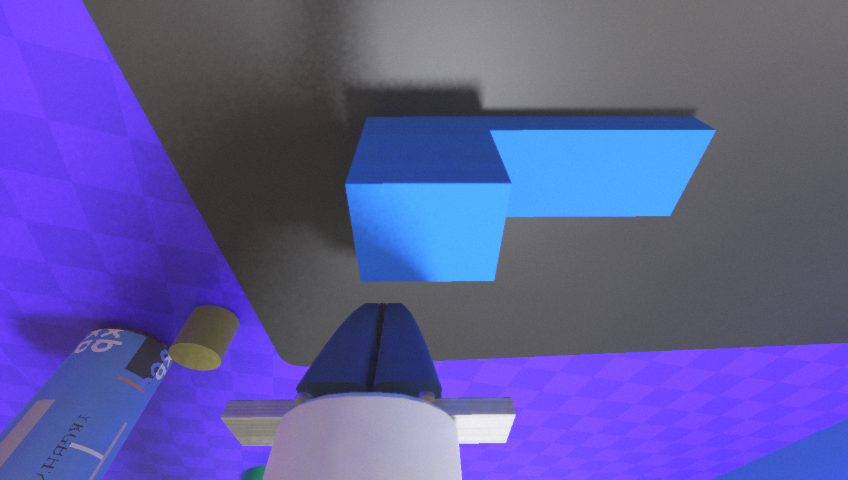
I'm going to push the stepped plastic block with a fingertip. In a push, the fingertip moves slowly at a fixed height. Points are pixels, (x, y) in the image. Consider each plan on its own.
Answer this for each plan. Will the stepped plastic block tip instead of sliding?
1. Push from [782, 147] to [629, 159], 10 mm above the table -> No.
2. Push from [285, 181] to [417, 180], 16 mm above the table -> No.
